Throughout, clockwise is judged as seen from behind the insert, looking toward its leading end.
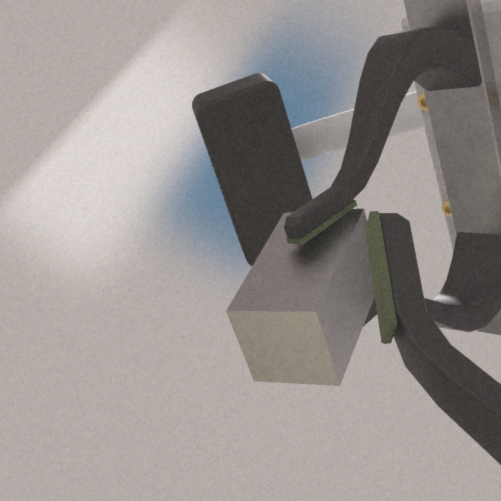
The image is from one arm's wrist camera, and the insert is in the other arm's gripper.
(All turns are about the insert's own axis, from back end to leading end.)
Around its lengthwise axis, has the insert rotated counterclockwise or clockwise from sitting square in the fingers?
Counterclockwise
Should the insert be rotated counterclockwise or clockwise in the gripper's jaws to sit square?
Clockwise
